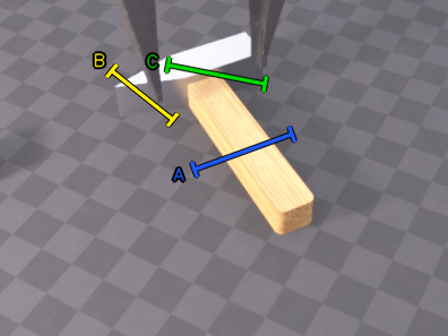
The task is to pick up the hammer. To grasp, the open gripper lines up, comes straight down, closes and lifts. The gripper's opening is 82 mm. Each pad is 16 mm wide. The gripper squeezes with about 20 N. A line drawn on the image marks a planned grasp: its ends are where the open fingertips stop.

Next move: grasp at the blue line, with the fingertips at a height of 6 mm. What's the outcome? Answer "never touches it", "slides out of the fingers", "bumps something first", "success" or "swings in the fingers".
swings in the fingers
